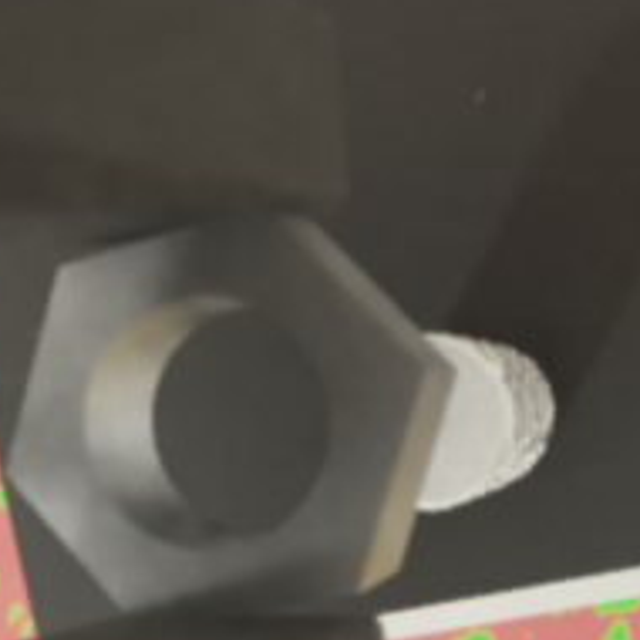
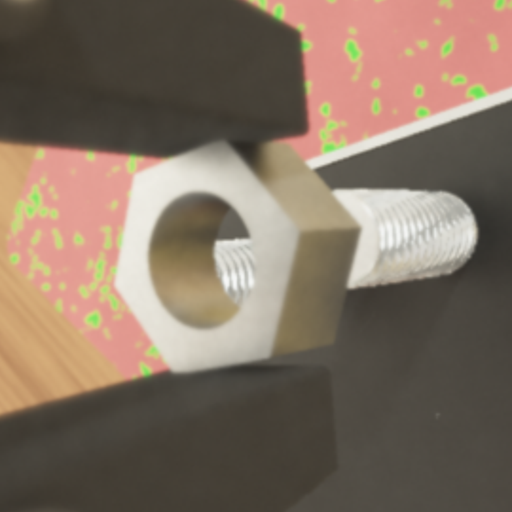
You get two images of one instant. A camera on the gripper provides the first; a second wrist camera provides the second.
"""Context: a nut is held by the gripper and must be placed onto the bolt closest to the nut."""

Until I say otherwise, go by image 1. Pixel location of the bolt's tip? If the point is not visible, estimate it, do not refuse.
[421, 422]
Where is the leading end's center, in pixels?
[258, 419]
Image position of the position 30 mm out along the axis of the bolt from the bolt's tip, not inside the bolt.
[313, 436]
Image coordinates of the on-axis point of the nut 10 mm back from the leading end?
[204, 424]
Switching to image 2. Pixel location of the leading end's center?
[265, 254]
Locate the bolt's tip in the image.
[334, 240]
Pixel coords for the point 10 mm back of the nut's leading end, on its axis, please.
[199, 260]
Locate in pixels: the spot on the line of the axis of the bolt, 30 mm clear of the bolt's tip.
[163, 252]
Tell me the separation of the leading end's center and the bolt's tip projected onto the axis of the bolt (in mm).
21.0
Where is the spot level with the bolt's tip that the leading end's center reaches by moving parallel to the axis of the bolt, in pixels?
[374, 245]
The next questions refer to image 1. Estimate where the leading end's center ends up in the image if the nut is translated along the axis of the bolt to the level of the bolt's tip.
[342, 412]
